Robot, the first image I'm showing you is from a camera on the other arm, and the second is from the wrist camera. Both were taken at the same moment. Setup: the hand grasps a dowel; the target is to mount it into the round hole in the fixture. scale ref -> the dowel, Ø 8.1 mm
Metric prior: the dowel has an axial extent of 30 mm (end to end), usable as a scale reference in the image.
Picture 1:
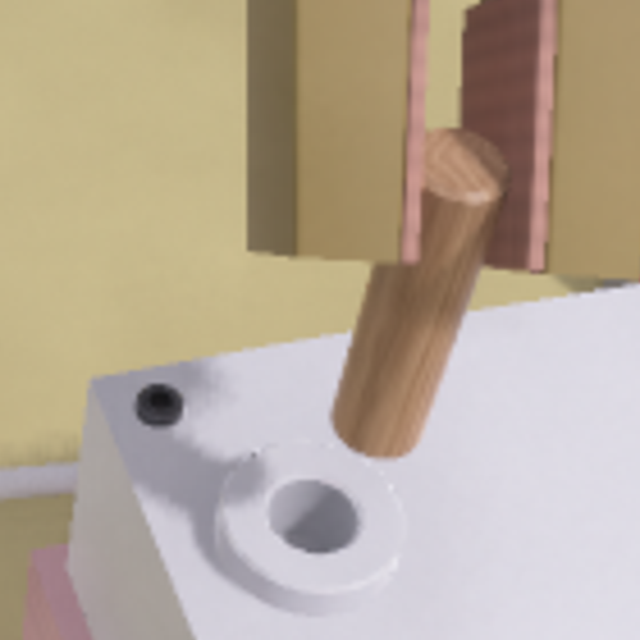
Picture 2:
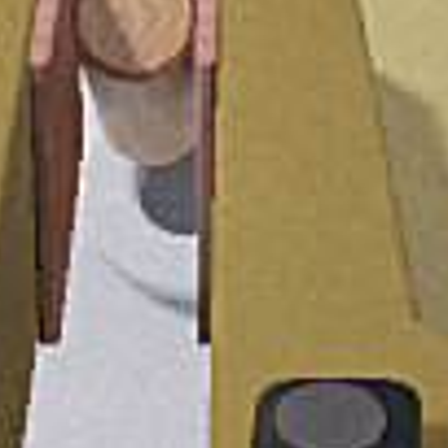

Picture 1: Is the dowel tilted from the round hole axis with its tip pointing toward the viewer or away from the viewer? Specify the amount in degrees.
0°
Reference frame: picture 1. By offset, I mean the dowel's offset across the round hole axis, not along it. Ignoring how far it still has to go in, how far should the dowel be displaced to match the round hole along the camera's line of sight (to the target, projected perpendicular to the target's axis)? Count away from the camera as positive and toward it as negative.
+1.6 mm
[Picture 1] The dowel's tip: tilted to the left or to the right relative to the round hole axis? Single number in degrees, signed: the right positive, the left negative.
0
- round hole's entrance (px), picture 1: (313, 512)
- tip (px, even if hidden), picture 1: (375, 426)
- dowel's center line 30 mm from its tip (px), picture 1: (458, 163)
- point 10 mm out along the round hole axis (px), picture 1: (334, 444)
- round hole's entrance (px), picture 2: (188, 181)
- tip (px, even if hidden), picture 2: (153, 112)
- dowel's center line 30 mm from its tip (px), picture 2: (135, 17)
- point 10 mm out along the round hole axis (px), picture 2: (184, 159)
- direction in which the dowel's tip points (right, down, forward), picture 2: [0.00, 0.39, 0.92]
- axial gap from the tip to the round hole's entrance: 15.7 mm
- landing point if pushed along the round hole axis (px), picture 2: (161, 149)
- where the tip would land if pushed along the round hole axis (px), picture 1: (339, 535)
